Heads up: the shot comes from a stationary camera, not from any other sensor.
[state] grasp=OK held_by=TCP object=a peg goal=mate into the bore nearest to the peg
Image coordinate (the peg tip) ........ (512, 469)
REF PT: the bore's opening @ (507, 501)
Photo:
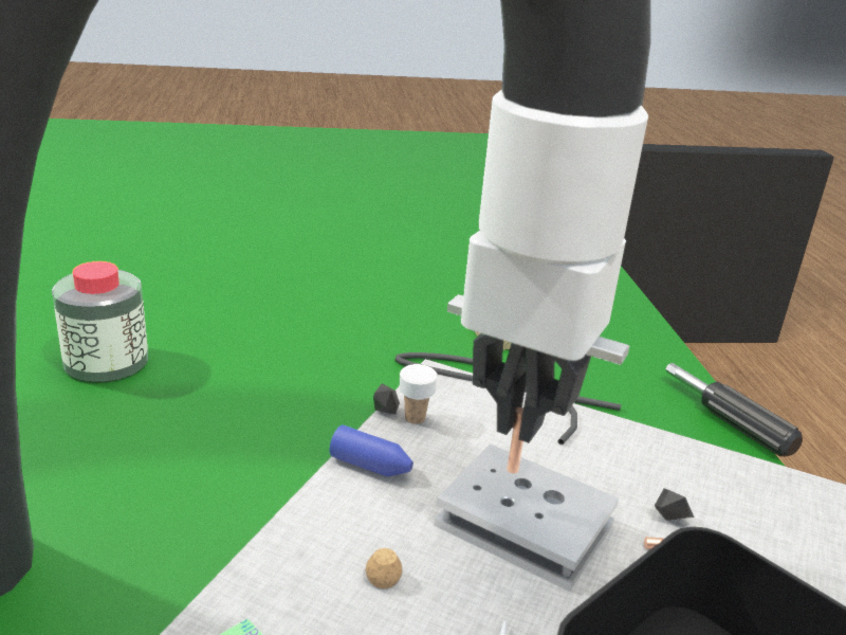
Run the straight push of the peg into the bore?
Yes. It's lined up and straight, so push it straight in.
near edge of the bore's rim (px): (506, 505)
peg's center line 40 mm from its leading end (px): (521, 413)
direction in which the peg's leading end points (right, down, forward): [-0.07, 0.88, 0.46]
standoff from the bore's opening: 23.9 mm
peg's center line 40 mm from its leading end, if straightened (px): (521, 413)
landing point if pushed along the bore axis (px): (508, 501)
